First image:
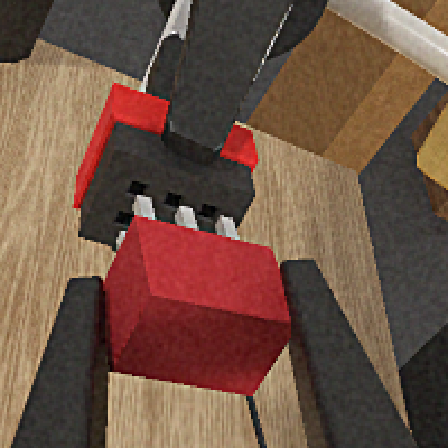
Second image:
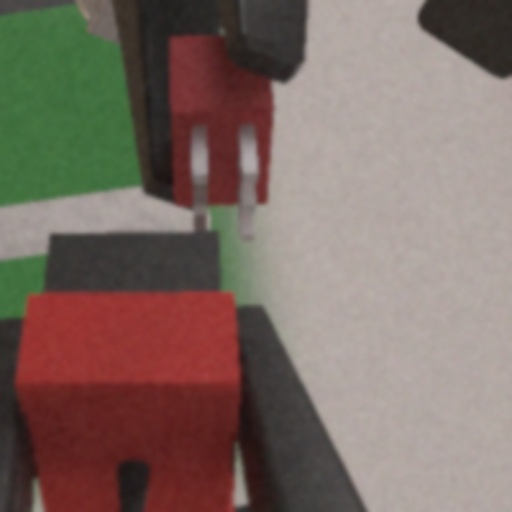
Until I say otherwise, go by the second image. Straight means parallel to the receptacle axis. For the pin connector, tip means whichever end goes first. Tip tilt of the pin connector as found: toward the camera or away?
As found, the tip is tilted 8° away from the camera.

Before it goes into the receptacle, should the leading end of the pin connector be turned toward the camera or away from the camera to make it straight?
toward

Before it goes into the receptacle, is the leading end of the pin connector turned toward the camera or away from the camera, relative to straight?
away

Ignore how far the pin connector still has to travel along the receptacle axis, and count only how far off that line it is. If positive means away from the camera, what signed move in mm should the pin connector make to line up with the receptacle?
-4.4 mm

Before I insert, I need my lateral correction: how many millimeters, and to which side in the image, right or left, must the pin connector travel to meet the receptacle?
13.6 mm, left
